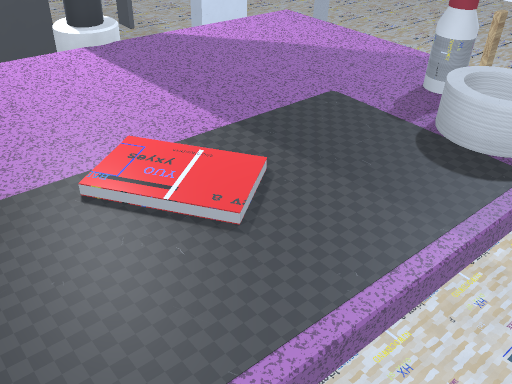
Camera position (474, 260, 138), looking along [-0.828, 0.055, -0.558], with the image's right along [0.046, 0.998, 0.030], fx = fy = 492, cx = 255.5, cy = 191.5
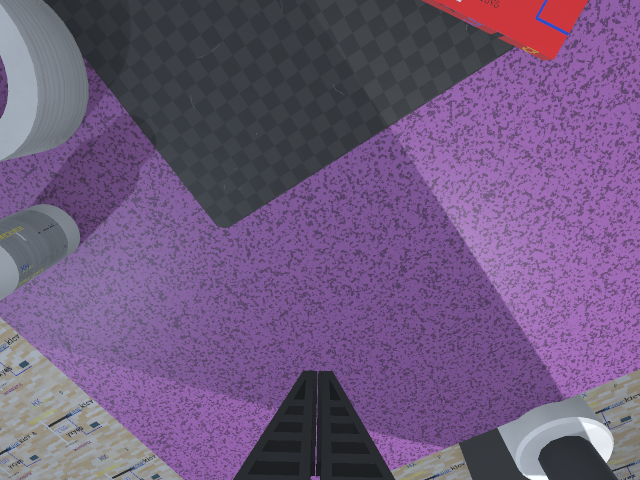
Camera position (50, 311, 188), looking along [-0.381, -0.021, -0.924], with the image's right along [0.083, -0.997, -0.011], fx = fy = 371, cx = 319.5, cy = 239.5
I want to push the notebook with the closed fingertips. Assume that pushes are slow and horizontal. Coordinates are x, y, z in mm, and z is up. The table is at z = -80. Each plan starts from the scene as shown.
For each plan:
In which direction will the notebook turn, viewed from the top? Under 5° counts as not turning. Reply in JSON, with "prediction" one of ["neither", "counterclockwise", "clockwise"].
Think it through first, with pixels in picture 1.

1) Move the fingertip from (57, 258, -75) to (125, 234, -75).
Center of mass: (178, 175)
Path: (227, 131) to (197, 168)
Looking along the push, its line passes 11 mm left of the center of mass.
Pushing on the left turns it clockwise.
Answer: {"prediction": "clockwise"}

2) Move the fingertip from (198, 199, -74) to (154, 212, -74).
Center of mass: (178, 175)
Path: (140, 223) to (167, 188)
Looking along the push, its line passes 1 mm left of the center of mass.
That leaves almost no lever to turn it.
Answer: {"prediction": "neither"}

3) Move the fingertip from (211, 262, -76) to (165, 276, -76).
Center of mass: (178, 175)
Path: (231, 235) to (250, 197)
Looking along the push, its line passes 64 mm right of the center of mass.
Pushing on the right turns it counterclockwise.
Answer: {"prediction": "counterclockwise"}

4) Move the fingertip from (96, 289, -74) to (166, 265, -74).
Center of mass: (178, 175)
Path: (262, 151) to (235, 196)
Looking along the push, its line passes 53 mm left of the center of mass.
Pushing on the left turns it clockwise.
Answer: {"prediction": "clockwise"}

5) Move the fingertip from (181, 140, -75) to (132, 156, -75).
Center of mass: (178, 175)
Path: (62, 210) to (99, 173)
Looking along the push, its line passes 61 mm left of the center of mass.
Pushing on the left turns it clockwise.
Answer: {"prediction": "clockwise"}

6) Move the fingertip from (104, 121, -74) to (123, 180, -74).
Center of mass: (178, 175)
Path: (64, 155) to (132, 166)
The line of the push goes through the center of mass.
That leaves almost no lever to turn it.
Answer: {"prediction": "neither"}
